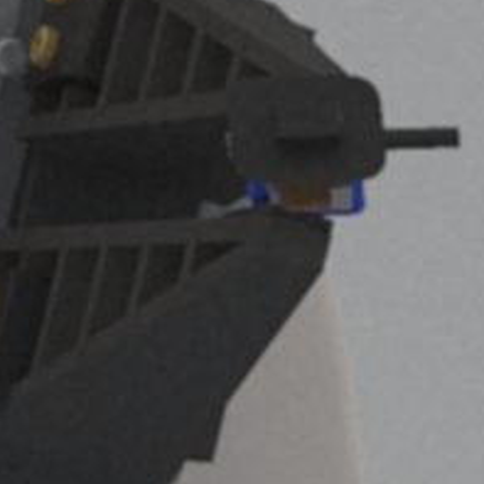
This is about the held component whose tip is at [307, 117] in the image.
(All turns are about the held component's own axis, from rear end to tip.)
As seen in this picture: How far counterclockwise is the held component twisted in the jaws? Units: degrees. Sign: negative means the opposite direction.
18
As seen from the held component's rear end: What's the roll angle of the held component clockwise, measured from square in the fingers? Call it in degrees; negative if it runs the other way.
18
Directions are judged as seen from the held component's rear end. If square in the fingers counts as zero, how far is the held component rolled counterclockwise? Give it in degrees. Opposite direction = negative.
-18
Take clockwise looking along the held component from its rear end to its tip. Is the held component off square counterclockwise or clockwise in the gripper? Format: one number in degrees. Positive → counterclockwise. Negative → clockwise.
-18
